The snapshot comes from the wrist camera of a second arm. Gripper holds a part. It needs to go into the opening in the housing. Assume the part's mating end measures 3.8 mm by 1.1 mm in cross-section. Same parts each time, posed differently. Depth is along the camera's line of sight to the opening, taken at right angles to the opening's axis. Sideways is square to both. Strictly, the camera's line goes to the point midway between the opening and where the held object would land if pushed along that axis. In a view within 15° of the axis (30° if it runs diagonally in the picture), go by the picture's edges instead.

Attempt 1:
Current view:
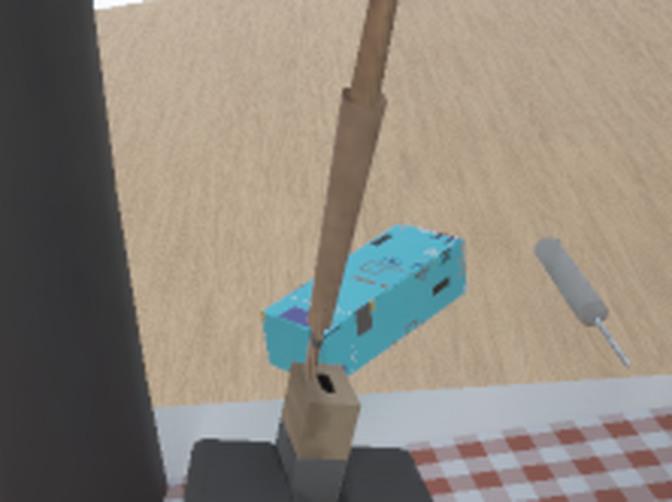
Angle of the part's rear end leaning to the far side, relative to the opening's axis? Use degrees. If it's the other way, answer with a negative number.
-1
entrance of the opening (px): [325, 382]
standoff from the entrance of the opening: 0 mm

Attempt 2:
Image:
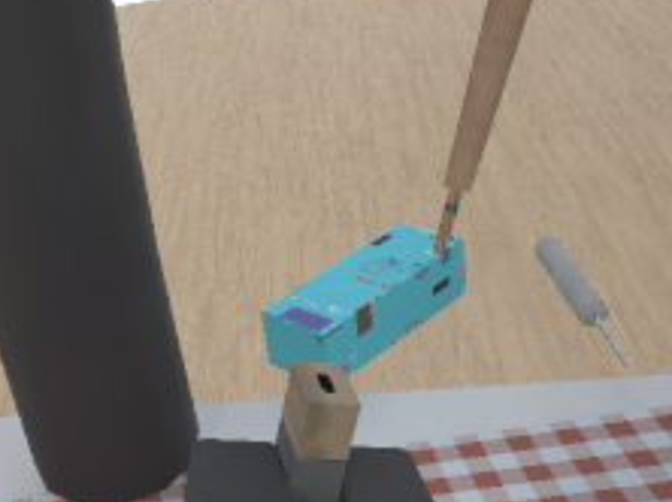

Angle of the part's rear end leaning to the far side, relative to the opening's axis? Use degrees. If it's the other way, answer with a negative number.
13
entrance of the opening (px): [325, 382]
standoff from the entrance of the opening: 22 mm

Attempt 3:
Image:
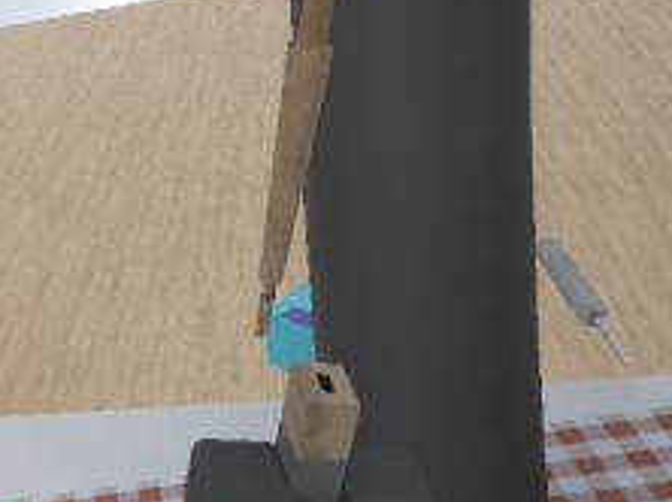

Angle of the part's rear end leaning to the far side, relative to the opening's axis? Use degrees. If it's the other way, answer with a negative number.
6
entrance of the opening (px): [325, 382]
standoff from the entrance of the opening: 4 mm

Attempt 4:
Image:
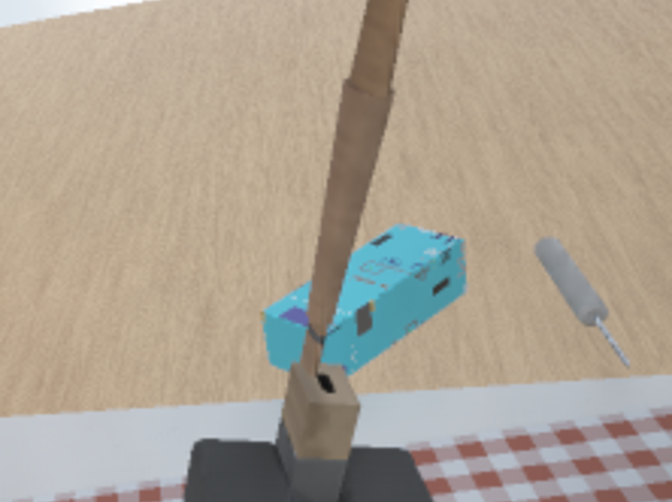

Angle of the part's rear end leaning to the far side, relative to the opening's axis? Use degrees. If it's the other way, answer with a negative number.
0
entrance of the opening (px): [325, 382]
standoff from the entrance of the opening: 2 mm

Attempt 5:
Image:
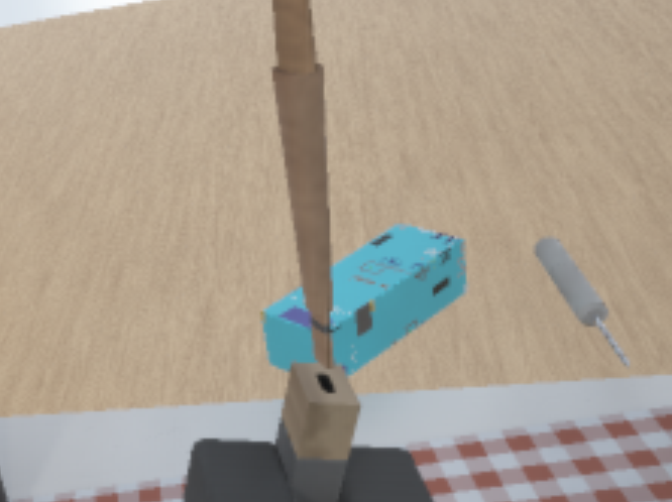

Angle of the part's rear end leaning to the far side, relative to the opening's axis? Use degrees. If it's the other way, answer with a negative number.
1
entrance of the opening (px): [325, 382]
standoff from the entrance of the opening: 4 mm

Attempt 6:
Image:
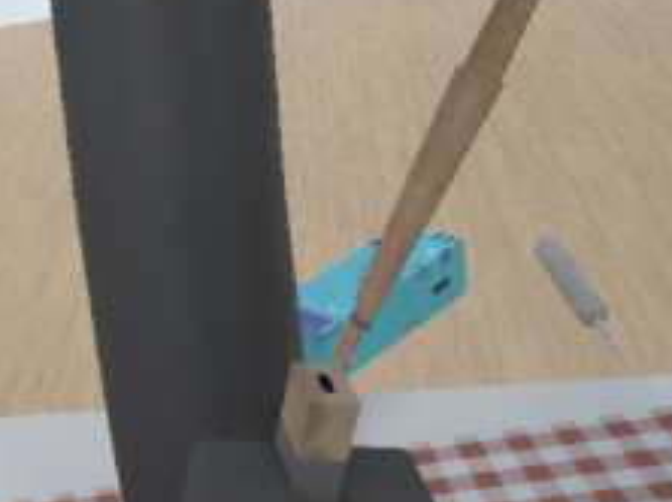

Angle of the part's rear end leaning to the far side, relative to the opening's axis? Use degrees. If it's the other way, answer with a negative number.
17
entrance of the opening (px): [325, 382]
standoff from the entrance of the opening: 5 mm

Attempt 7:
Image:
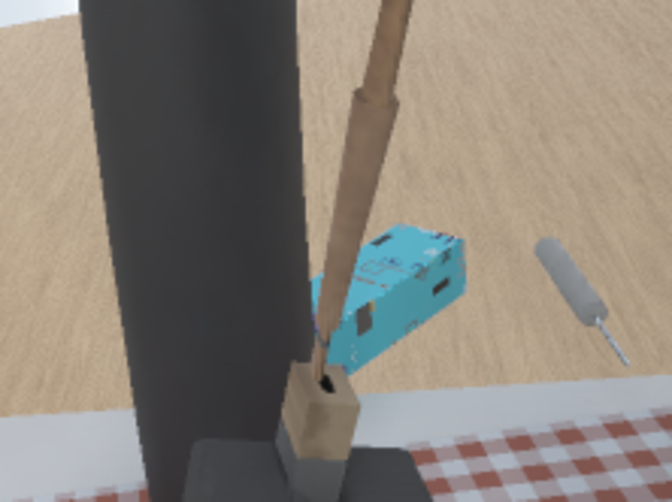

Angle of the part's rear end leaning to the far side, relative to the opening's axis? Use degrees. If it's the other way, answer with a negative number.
0
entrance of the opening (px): [325, 382]
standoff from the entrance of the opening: 0 mm

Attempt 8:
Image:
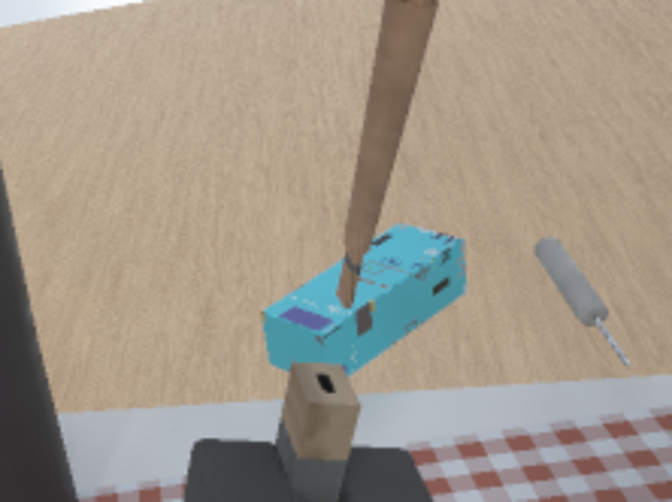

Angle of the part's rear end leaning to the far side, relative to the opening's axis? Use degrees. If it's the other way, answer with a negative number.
0
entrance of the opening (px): [325, 382]
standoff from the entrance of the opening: 12 mm
